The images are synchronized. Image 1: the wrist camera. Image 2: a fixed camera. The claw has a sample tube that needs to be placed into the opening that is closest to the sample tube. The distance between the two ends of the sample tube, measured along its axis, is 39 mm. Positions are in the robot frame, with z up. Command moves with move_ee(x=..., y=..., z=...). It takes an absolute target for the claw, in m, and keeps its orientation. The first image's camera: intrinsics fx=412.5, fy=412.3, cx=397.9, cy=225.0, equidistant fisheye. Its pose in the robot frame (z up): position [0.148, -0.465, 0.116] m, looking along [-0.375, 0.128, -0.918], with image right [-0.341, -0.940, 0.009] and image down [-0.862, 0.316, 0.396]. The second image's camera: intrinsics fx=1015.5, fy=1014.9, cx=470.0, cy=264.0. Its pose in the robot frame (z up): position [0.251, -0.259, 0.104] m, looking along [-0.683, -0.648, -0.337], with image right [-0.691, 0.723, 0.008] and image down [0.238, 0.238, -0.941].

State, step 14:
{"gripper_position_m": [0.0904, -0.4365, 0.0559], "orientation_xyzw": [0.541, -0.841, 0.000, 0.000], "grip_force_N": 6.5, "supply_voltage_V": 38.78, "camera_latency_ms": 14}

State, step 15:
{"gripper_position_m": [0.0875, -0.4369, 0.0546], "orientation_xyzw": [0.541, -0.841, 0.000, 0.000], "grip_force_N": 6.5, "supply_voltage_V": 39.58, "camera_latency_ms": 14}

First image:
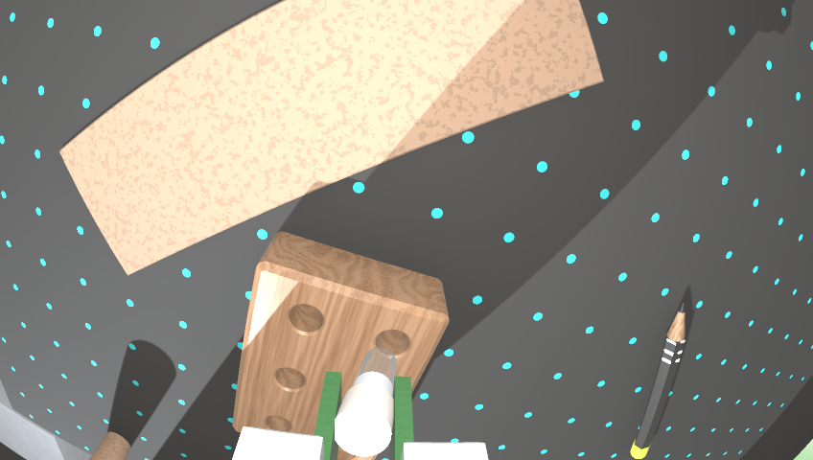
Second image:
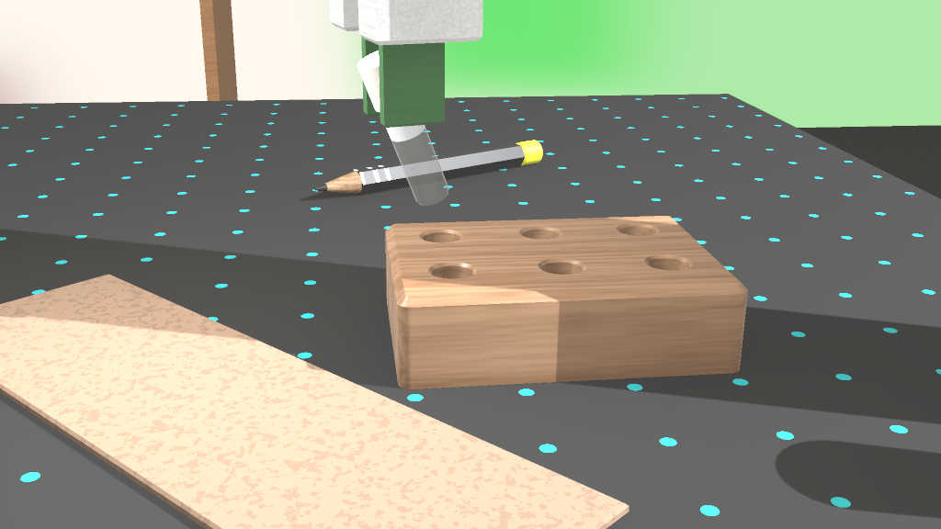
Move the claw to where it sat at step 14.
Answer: move_ee(x=0.0904, y=-0.4365, z=0.0559)

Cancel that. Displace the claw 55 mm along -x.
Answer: move_ee(x=0.0325, y=-0.4369, z=0.0546)
